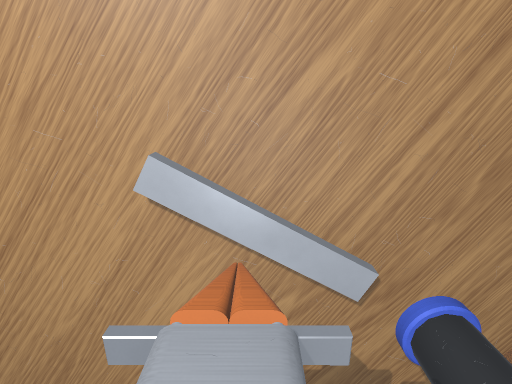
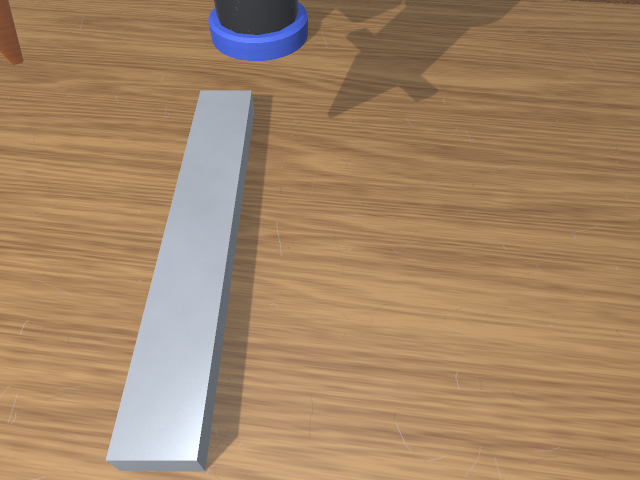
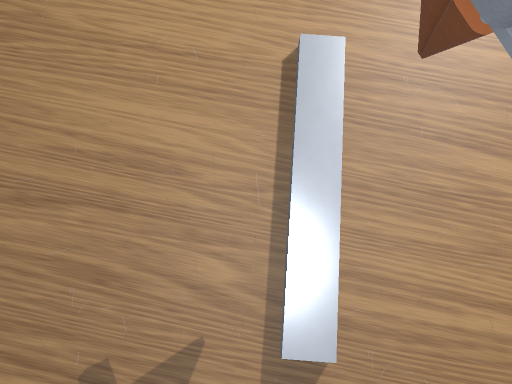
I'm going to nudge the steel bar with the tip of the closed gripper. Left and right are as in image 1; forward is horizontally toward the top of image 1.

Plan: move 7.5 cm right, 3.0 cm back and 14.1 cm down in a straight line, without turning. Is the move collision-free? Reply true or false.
true
